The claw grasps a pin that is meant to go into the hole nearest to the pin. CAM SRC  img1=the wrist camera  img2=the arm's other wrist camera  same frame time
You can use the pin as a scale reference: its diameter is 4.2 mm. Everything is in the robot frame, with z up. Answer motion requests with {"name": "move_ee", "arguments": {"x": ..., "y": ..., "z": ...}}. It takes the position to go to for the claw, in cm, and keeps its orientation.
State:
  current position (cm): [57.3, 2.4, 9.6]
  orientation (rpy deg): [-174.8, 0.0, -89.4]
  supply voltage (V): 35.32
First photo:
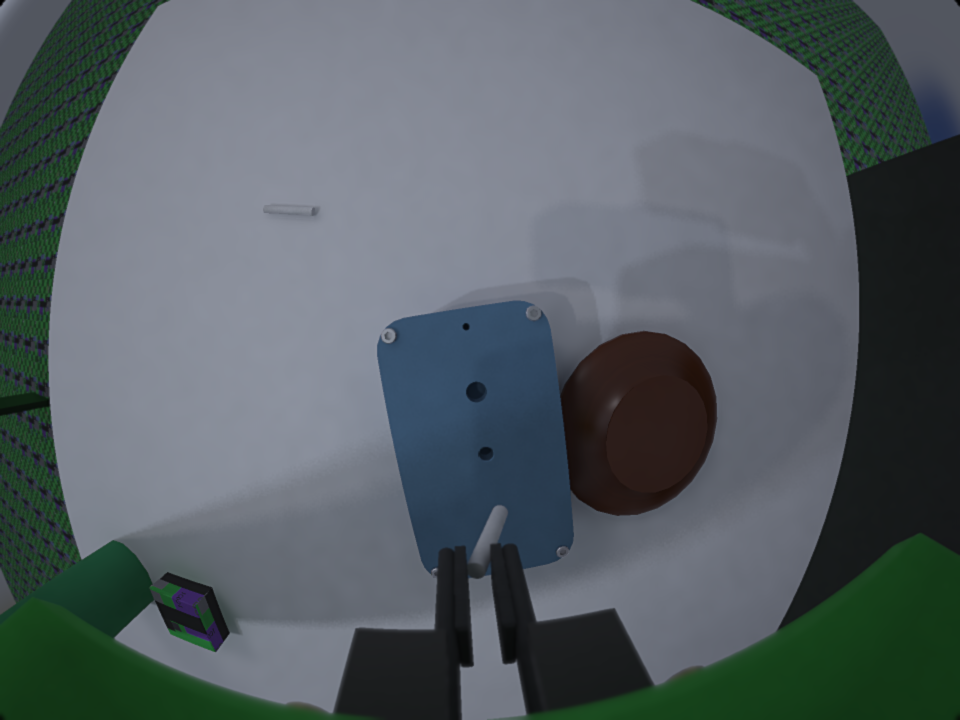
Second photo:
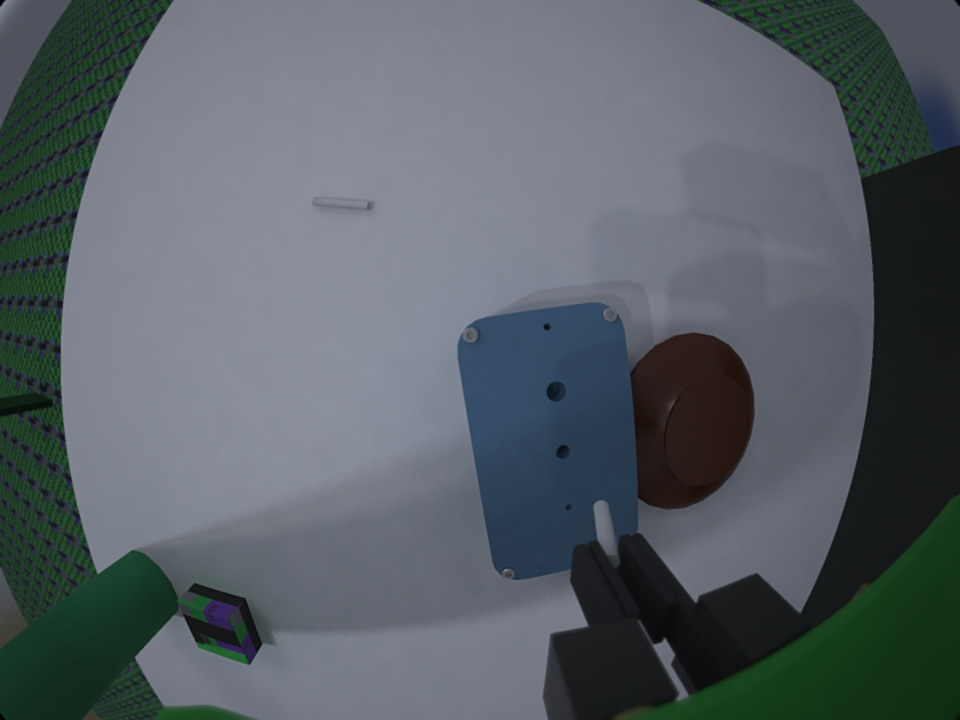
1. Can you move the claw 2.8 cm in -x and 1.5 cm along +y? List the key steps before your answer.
Now at [57.3, 2.4, 9.6]
Move by [-2.8, 1.5, 0.0]
x: 57.3 - 2.8 = 54.5
y: 2.4 + 1.5 = 3.9
z: 9.6 + 0.0 = 9.6
So: {"name": "move_ee", "arguments": {"x": 54.5, "y": 3.9, "z": 9.6}}
